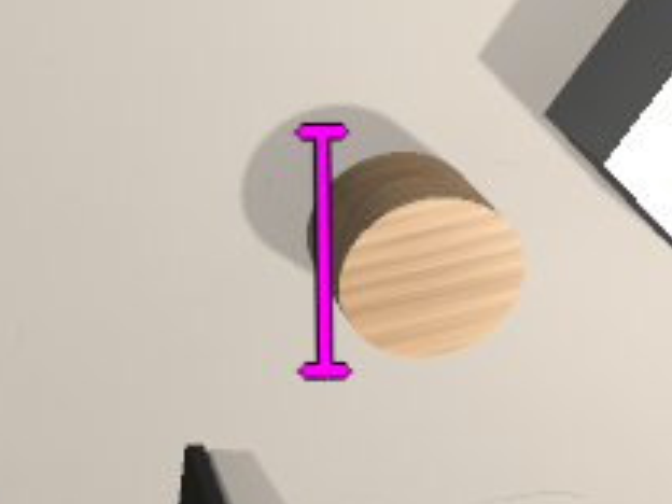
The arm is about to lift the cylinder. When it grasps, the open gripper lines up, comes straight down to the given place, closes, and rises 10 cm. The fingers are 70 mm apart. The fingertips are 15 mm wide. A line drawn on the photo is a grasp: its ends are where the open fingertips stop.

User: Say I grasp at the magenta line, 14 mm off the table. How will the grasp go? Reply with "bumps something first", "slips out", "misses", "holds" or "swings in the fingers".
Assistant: slips out
